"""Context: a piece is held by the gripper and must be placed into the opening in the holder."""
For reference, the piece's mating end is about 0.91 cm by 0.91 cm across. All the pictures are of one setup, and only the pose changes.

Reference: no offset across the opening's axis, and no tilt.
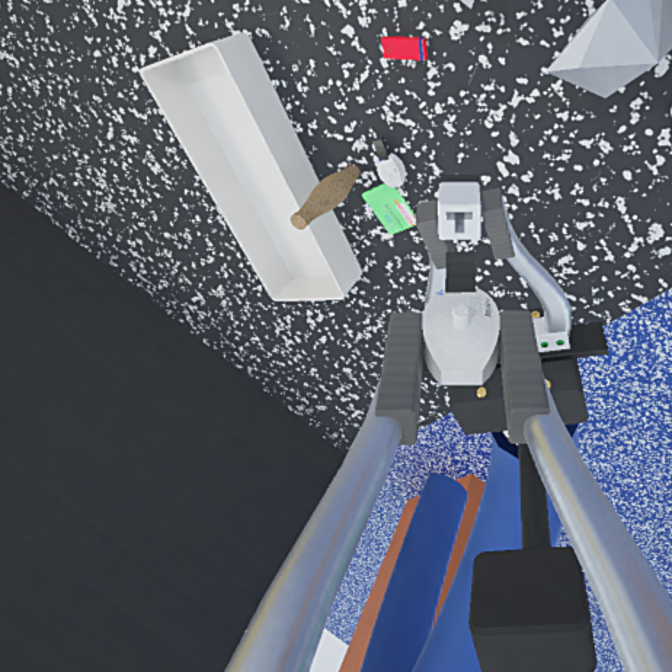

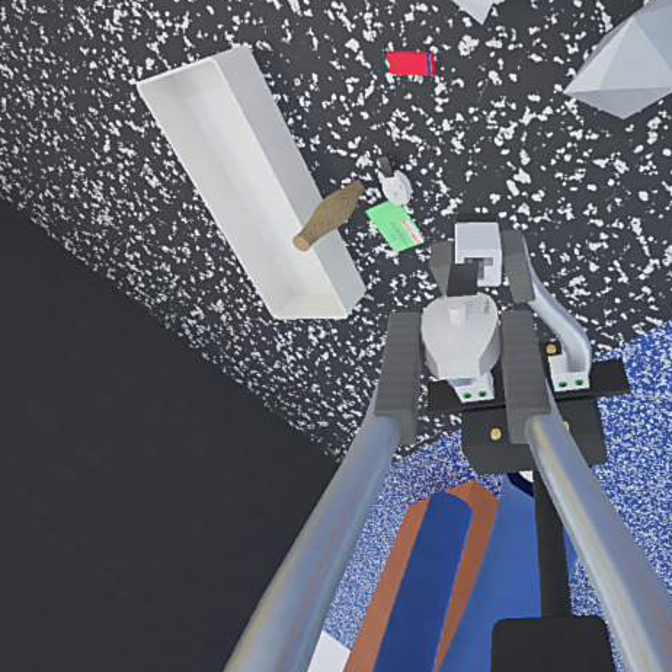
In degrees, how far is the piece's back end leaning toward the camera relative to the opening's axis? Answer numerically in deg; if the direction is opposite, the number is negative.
+9.4
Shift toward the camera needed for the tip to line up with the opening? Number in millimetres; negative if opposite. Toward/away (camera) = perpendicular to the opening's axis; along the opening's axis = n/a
-2
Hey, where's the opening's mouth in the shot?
(478, 269)
